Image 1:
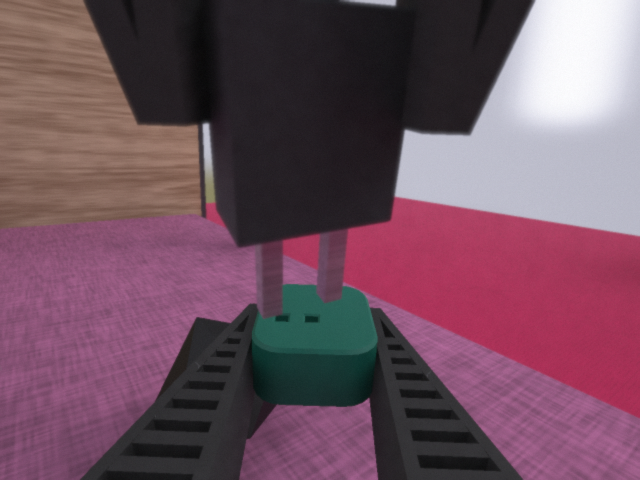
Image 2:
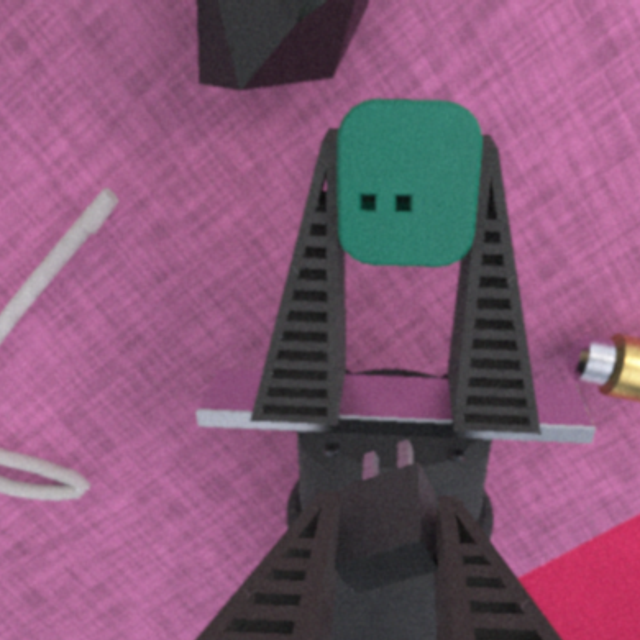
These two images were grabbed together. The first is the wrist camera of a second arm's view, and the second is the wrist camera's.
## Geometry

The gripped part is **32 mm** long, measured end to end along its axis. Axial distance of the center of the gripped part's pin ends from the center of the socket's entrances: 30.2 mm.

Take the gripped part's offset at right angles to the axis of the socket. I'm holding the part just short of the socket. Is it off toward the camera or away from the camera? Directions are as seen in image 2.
It's off away from the camera.
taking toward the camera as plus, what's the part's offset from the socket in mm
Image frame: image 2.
-46.9 mm
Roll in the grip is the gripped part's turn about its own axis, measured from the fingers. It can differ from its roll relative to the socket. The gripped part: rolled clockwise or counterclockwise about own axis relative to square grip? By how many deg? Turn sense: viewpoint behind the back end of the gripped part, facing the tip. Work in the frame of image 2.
counterclockwise, 26°
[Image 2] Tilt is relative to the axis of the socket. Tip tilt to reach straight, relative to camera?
9° away from the camera.
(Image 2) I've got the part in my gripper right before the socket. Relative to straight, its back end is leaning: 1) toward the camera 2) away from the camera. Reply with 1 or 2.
2
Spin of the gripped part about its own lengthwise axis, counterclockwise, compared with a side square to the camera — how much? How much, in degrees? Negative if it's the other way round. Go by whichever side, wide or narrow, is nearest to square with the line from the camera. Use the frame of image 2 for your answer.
+25
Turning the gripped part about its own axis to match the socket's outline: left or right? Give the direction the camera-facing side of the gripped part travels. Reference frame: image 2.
right
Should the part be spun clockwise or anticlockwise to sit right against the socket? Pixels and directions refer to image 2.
clockwise
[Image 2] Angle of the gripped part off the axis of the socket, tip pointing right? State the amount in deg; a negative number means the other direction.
-1
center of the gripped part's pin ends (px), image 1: [300, 303]
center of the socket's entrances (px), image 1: [296, 317]
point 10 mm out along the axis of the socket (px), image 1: [297, 283]
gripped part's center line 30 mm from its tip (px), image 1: [309, 26]
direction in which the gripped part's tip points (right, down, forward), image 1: [-0.04, 0.88, 0.47]
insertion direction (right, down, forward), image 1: [-0.03, 0.94, 0.33]
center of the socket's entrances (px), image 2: [385, 203]
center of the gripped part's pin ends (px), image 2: [388, 451]
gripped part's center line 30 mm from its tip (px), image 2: [386, 560]
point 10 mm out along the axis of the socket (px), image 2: [384, 211]
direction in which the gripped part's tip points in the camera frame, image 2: [0.01, -0.58, 0.81]
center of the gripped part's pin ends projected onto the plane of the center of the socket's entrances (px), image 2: [390, 389]
